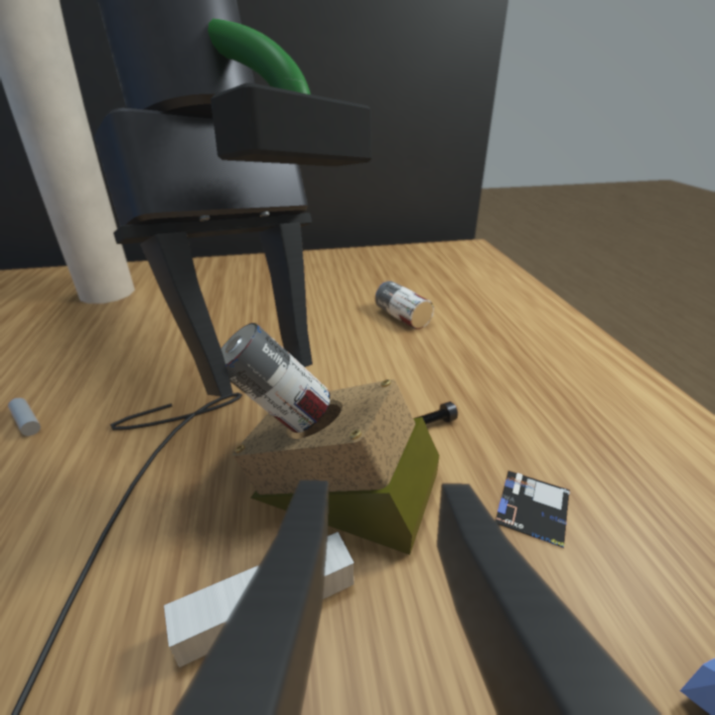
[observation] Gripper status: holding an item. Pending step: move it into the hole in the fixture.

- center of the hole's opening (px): [314, 418]
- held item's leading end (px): [309, 409]
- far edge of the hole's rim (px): [308, 408]
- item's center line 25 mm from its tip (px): [280, 385]
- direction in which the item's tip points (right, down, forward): [0.60, 0.63, 0.49]
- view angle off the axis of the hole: 66°
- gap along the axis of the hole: 7 mm
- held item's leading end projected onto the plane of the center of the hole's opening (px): [314, 418]
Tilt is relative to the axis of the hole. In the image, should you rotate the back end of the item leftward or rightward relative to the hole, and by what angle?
Rightward, 17°
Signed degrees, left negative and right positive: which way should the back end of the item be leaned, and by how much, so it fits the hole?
+17°
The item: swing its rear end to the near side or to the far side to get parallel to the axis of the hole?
far side
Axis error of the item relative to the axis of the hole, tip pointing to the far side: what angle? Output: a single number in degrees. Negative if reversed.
8
